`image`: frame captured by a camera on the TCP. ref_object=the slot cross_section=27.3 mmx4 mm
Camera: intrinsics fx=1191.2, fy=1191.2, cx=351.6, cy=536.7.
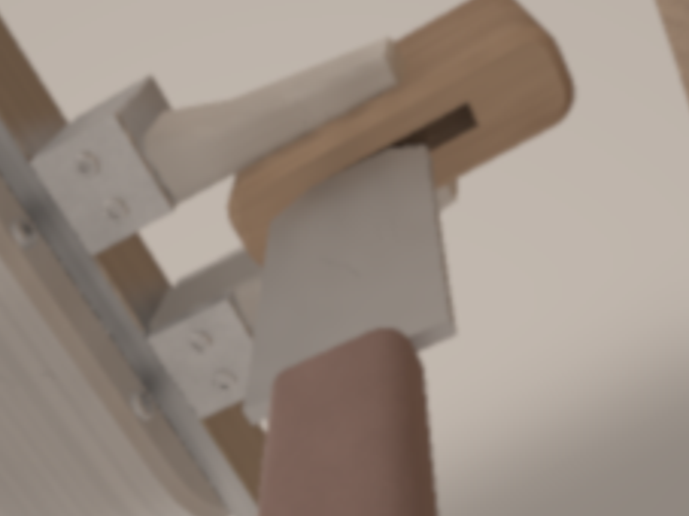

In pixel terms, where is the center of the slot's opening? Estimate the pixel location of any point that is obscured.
(392, 157)
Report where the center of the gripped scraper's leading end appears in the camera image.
(349, 171)
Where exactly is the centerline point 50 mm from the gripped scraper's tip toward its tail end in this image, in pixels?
(348, 323)
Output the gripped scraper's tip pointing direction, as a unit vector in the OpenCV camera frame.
[0.00, -0.61, 0.80]
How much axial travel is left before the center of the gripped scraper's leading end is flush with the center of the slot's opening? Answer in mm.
Can't tell exactly from nearly end-on: roughly 0 to 3 mm. A look from the side would settle it.
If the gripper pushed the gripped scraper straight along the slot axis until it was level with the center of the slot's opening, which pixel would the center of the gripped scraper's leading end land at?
(349, 170)
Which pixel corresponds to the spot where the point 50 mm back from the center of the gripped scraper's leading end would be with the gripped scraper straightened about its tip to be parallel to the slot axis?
(353, 279)
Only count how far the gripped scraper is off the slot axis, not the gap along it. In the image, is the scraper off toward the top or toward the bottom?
Bottom
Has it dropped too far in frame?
Yes
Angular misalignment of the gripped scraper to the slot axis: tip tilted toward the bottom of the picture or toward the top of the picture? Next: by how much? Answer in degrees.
up, 6°
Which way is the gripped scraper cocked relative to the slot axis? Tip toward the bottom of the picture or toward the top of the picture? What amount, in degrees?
up, 6°
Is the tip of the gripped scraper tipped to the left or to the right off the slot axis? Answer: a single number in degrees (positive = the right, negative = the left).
1
